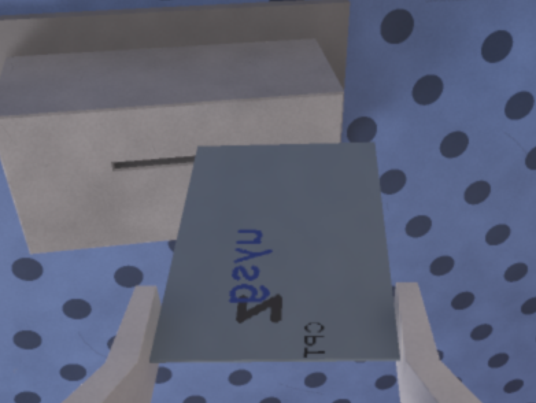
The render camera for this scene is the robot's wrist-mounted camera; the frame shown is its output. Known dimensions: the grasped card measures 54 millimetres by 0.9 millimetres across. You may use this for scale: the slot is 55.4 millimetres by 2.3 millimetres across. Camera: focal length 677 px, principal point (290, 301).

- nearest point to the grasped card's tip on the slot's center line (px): (204, 183)
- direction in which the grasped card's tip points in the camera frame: [0.03, -0.70, 0.71]
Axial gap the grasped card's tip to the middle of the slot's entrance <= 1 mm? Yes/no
no
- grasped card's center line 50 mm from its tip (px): (279, 251)
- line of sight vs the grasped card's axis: 32°
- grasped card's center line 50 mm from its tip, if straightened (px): (320, 243)
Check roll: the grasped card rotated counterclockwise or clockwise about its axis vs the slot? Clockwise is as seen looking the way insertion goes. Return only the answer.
counterclockwise
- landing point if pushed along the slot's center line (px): (277, 122)
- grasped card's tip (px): (285, 145)
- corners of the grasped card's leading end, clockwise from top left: (202, 145), (370, 141), (370, 144), (202, 148)
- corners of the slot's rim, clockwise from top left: (113, 163), (284, 149), (284, 155), (114, 169)
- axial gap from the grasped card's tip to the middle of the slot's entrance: 0.0147 m
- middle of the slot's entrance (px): (200, 159)
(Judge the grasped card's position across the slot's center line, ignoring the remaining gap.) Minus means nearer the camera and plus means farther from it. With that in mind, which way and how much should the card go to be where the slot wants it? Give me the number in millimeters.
+6.1 mm
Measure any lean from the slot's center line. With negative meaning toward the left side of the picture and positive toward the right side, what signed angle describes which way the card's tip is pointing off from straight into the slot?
+12°
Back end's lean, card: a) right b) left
b
